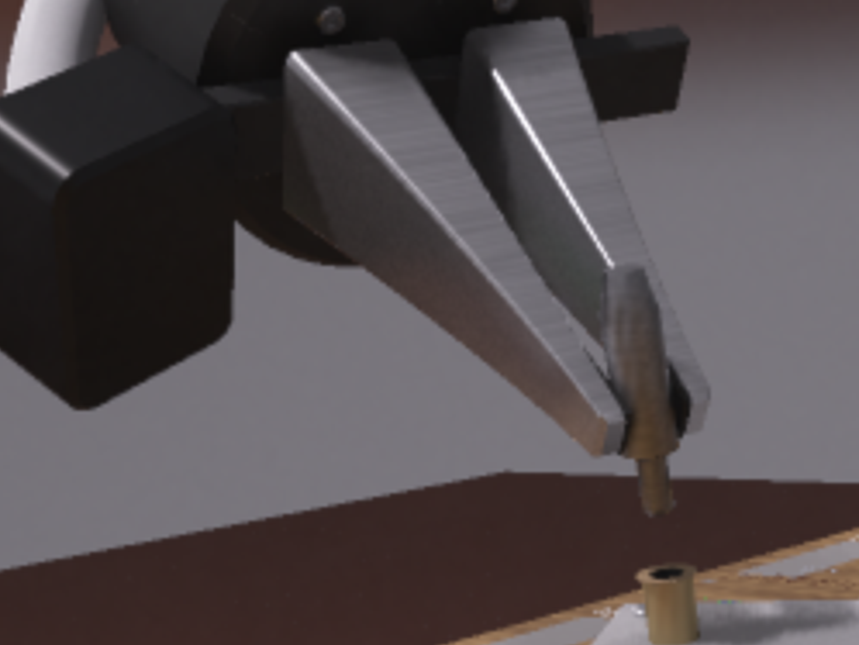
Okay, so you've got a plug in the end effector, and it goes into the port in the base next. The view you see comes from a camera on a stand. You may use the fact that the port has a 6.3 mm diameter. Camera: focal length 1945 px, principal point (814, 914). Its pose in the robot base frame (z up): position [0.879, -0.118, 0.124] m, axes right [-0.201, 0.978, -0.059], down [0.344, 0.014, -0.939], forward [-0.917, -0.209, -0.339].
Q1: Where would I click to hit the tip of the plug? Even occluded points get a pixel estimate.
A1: (659, 512)

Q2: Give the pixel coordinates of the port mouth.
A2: (666, 573)

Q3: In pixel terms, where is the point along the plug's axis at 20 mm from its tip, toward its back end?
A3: (642, 397)

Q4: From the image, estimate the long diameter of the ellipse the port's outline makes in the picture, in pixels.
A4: 35 px

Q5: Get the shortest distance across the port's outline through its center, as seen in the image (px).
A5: 11 px

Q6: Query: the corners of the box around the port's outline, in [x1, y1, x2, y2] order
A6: [649, 568, 684, 579]

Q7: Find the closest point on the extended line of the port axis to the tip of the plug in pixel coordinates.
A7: (658, 512)

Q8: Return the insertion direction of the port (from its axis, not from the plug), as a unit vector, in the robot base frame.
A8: [-0.14, 0.00, -0.99]

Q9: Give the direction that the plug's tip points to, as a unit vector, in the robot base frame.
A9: [-0.17, 0.01, -0.98]

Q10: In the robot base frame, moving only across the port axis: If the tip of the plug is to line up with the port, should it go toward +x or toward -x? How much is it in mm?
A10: 0 mm

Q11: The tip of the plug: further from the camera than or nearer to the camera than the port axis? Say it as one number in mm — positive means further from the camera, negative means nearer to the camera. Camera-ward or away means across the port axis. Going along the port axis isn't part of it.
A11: 0

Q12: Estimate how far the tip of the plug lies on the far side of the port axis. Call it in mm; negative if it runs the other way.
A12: 0
